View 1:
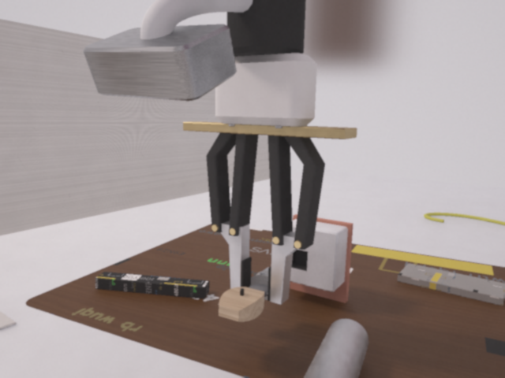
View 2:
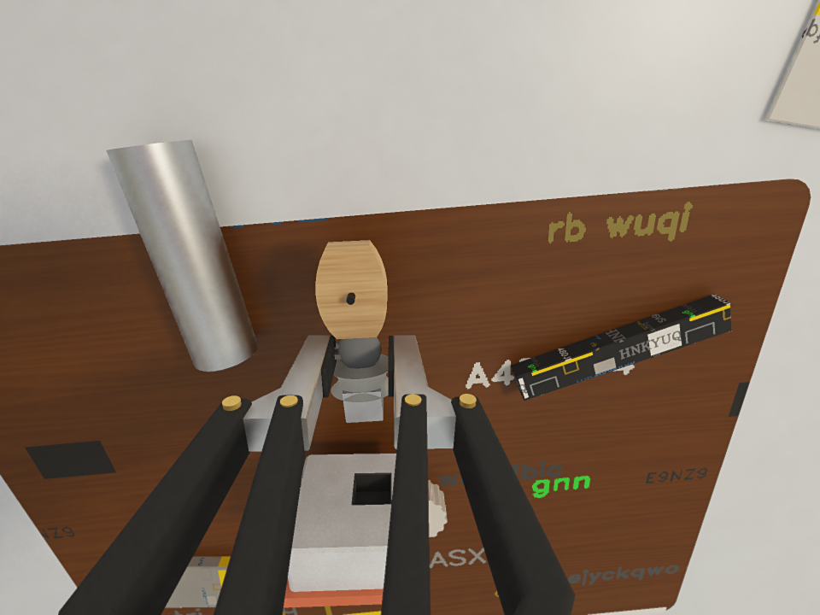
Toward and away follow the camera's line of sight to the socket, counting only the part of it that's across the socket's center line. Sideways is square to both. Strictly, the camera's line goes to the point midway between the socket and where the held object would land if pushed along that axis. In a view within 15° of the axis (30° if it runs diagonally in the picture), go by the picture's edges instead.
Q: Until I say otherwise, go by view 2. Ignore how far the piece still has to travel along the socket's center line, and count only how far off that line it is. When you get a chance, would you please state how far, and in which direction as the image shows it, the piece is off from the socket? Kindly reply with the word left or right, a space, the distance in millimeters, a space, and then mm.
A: left 2.0 mm

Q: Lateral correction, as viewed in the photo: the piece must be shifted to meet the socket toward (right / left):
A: Right

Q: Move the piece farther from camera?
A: No

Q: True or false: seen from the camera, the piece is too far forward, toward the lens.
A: False

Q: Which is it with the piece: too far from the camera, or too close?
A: Too far from the camera, 2.3 mm.

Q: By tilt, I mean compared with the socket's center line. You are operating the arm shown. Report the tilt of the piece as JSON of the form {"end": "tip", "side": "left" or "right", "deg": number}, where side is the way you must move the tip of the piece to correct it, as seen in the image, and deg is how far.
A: {"end": "tip", "side": "left", "deg": 3.6}

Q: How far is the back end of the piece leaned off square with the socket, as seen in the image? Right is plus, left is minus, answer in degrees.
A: -3.6°

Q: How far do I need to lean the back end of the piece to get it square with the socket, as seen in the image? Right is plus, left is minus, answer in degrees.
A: 3.6°
